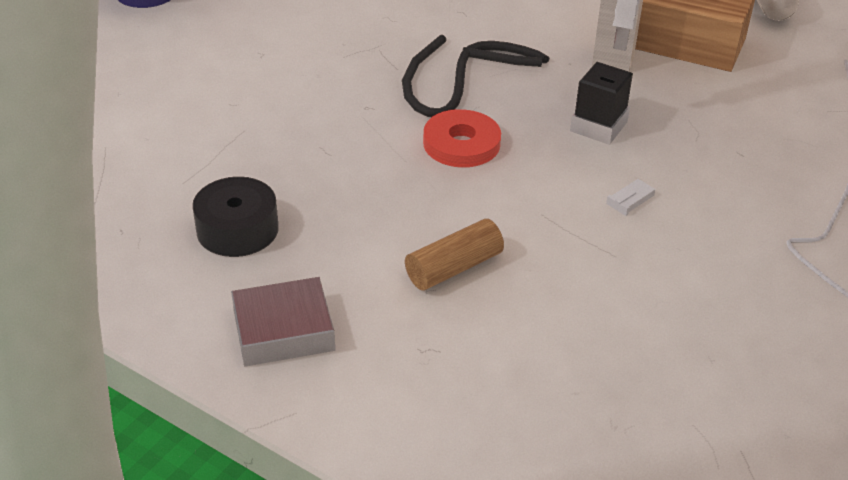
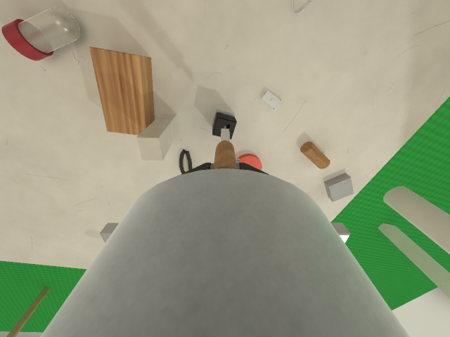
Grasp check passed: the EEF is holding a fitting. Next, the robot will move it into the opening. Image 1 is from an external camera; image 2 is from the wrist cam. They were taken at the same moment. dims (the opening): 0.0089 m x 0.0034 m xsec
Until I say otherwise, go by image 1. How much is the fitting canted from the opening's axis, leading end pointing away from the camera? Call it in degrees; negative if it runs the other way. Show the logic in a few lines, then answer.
Leading end at [619, 49]
20 mm back along its center line: [625, 17]
If it were straight, that would be at [624, 18]
The difference has a component of 1.1 px away from the camera
At about 0.9 px/mm, that's 1.1 / 0.9 = 1.2 mm
Its rear end leans asin(1.2 / 20) = 3° that way, so its leading end points toward the camera
So: -3

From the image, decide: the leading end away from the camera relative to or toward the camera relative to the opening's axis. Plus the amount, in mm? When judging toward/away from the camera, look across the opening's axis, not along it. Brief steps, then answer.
Image 1: leading end at [619, 49], opening at [607, 79]
Image 2: leading end at [224, 129], opening at [227, 127]
Let g be the gap along the axis, d the offset away from image 1's camera, and s the offset to the right in image 1
s ≈ 4.5 mm
In image 1 it looks 18.4 mm out along the axis: 0.84 g + 0.55 d = 18.4
In image 2 it looks -3.6 mm across the axis (right is positive): -0.98 d + 0.19 s = -3.6
Solving: g = 18.9 mm, d = 4.5 mm
So: Away, 4.5 mm

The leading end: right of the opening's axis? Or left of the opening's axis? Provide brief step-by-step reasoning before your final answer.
Leading end at [619, 49], opening at [607, 79]
Gap along the axis ≈ 19.0 mm
Pushed straight in, it lands at [615, 76]
Its miss has a component of 7.6 px right
Scale that way ≈ 1.71 px/mm
Offset = 7.6 / 1.71 = 4.4 mm
So: Right
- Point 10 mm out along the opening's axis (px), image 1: [609, 65]
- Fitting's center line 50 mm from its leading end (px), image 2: [224, 147]
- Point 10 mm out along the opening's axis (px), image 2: [228, 130]
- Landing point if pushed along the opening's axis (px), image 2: [224, 124]
